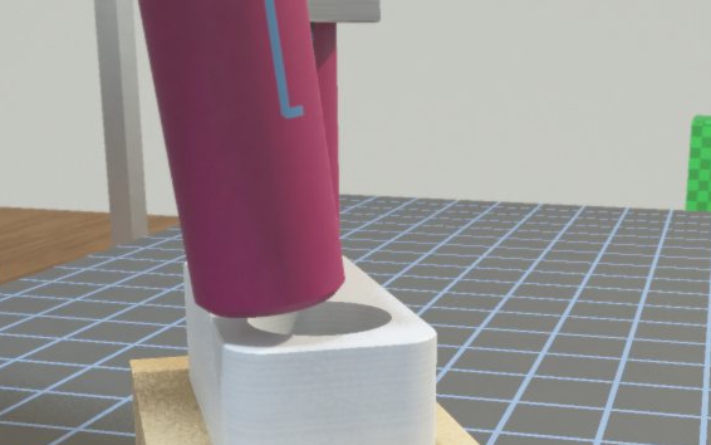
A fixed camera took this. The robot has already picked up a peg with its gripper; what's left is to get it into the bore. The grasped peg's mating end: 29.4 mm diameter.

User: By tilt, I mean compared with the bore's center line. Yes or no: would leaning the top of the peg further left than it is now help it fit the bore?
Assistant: no
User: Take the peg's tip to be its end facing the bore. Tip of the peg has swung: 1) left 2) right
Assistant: 2
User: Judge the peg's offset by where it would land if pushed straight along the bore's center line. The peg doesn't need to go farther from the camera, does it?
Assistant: Yes, it does.
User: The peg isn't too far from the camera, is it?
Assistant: No, it isn't.
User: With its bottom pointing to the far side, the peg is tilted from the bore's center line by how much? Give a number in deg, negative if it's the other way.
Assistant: 2
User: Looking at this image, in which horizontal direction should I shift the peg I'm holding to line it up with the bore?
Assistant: To the right.
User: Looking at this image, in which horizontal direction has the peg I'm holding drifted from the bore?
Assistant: To the left.
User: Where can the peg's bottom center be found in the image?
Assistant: (271, 298)
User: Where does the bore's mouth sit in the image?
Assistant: (320, 317)
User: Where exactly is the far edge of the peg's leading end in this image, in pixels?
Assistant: (272, 282)
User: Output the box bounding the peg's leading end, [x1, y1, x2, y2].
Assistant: [206, 280, 336, 318]
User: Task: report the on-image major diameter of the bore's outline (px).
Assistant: 144
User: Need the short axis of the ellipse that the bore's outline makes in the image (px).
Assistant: 35
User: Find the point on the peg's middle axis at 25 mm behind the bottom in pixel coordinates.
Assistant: (251, 170)
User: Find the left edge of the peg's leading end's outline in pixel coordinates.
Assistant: (206, 307)
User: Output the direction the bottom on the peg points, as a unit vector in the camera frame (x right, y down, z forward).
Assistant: [0.10, 0.94, 0.34]
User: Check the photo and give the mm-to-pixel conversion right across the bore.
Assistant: 4.9
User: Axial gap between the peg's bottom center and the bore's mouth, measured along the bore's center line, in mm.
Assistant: 6.5 mm
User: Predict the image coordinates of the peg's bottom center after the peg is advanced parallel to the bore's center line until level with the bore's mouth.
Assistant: (273, 330)
